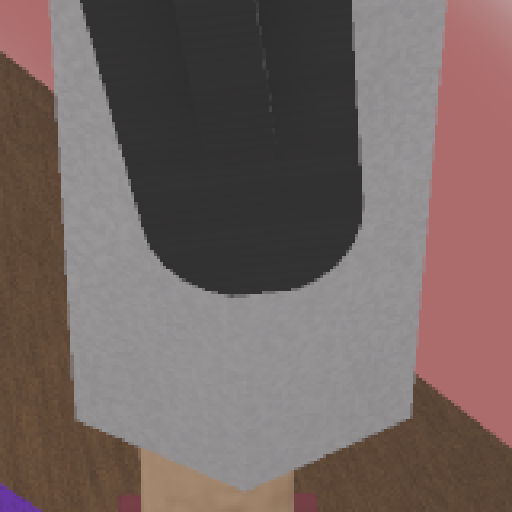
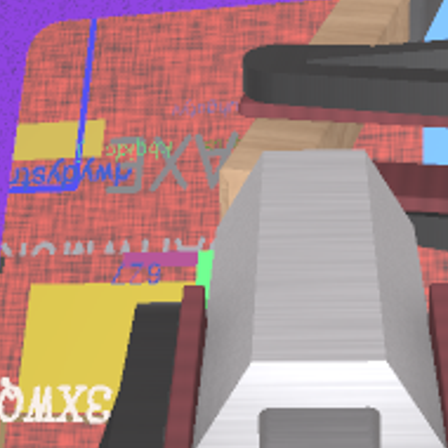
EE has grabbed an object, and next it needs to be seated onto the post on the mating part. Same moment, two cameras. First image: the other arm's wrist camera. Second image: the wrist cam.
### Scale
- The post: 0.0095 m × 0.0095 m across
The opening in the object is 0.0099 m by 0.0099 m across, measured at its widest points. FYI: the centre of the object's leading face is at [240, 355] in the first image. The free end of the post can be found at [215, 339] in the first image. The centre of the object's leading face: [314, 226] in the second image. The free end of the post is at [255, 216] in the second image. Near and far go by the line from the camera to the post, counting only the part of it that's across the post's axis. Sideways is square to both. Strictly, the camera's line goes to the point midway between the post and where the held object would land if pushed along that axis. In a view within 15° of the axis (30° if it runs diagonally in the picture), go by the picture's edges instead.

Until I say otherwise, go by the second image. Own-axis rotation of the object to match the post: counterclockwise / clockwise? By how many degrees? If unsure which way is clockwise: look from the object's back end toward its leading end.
0°
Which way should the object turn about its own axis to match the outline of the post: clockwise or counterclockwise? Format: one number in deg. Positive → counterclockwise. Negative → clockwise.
0
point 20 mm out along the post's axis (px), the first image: [212, 35]
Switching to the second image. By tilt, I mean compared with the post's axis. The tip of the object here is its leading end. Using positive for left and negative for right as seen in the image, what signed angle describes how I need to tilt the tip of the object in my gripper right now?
-13°
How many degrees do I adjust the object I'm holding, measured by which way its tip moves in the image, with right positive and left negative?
13°
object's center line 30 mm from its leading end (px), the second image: [318, 391]
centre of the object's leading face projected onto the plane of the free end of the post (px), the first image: [241, 401]
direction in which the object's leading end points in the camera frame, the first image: [0.01, 0.82, 0.58]
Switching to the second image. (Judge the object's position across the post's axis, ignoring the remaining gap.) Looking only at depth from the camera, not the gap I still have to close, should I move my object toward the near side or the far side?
Toward the far side.
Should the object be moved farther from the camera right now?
Yes
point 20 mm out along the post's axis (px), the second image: [197, 311]
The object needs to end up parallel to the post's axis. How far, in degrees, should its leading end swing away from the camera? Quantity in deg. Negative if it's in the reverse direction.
-7
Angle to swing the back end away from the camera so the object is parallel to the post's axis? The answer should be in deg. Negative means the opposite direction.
7
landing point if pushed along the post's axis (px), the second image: [321, 213]
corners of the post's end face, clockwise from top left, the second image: [221, 181], [288, 189], [289, 251], [223, 242]
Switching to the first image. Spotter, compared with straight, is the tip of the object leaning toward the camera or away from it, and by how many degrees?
Away from the camera, 15°
